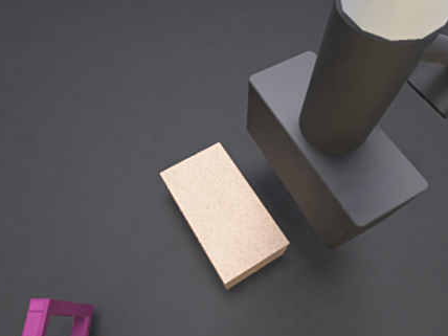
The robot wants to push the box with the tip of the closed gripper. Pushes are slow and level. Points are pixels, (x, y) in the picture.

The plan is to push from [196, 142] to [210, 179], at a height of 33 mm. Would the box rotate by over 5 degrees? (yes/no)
no
